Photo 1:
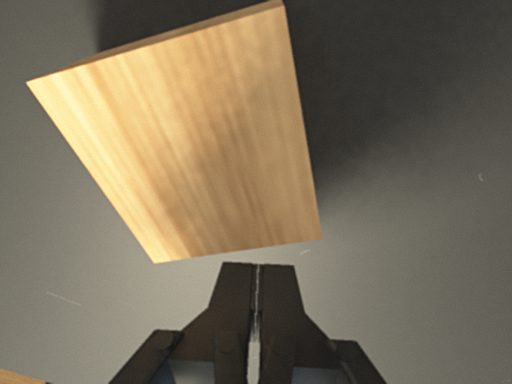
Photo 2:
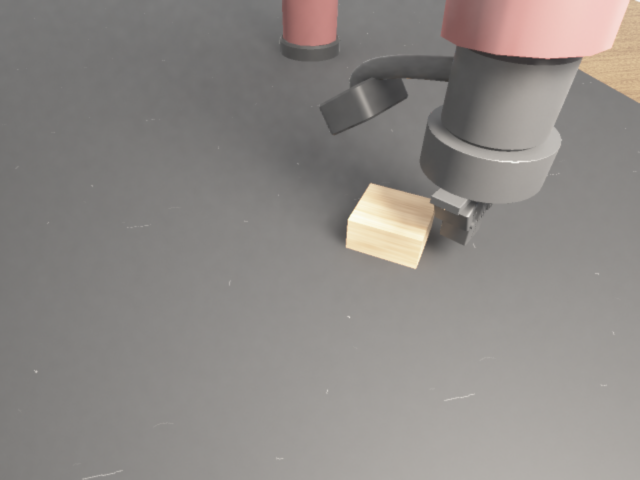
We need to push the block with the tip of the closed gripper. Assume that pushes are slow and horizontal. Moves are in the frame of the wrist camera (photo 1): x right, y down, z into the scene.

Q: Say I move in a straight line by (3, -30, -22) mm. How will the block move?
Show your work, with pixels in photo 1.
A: The push goes from (257, 281) to (268, 194).
In photo 1, it goes mostly up.
The center of mass is at (209, 146). Projected to the push's height, it's at (203, 163).
The push's line passes right of the center of mass.
Pushing up, right of the center of mass, turns it counterclockwise.
Answer: It slides, and turns counterclockwise by about 10° (seen from above).
